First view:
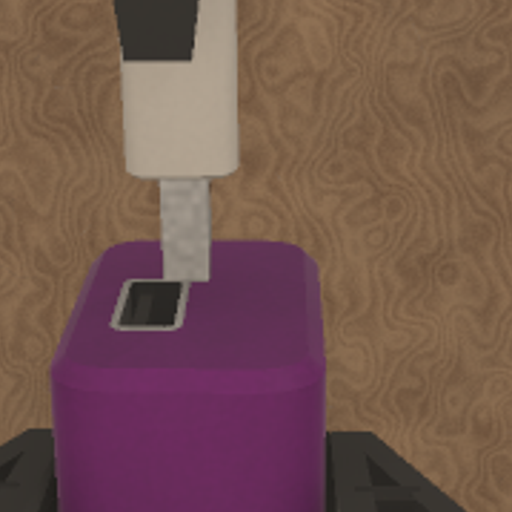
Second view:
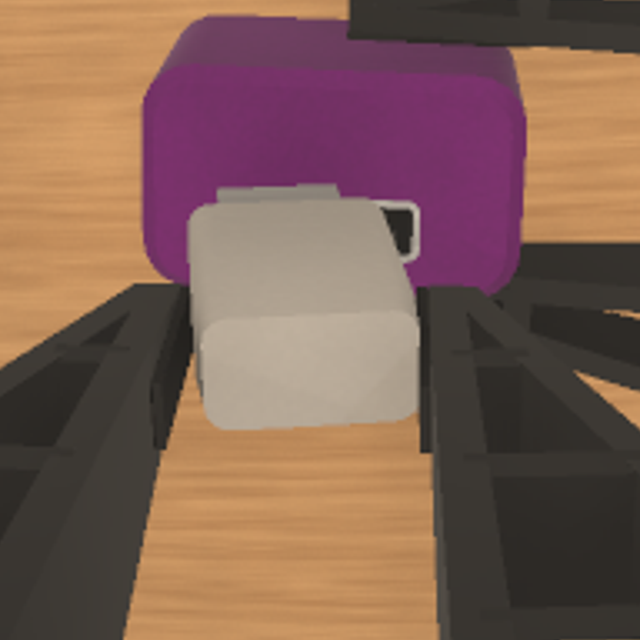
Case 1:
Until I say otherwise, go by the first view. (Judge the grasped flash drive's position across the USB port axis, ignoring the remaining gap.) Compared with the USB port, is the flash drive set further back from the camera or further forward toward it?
Further back
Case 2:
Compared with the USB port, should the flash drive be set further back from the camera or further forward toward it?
Further forward
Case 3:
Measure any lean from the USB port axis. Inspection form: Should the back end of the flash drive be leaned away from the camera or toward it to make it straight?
The back end should be leaned 9° away from the camera.
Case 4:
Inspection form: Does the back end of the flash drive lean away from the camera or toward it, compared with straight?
The back end leans 9° toward the camera.
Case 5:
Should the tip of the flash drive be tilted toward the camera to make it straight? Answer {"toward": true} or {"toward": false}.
{"toward": true}
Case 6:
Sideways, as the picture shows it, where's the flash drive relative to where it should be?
Too far right
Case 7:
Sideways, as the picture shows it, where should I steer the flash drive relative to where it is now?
Further left
